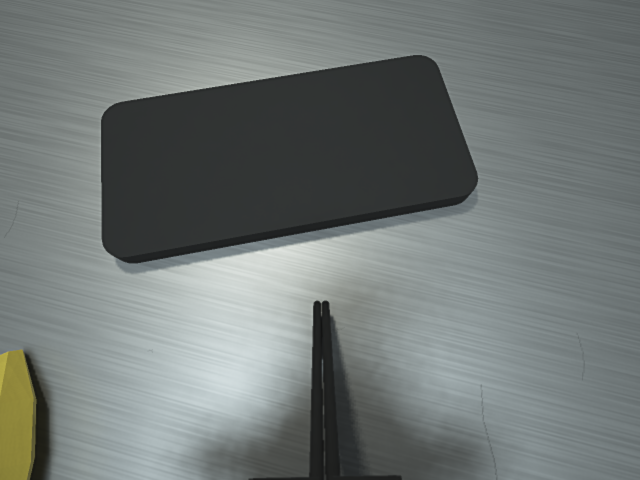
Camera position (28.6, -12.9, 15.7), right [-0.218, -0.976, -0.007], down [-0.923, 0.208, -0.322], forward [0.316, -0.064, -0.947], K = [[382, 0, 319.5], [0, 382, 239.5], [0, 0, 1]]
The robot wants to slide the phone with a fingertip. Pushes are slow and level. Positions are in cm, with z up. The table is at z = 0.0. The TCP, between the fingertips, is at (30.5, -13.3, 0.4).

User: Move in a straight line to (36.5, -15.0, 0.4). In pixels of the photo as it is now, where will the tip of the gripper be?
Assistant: (329, 178)

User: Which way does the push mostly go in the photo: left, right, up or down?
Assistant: up

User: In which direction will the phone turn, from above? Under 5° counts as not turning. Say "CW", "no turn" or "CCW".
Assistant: CCW
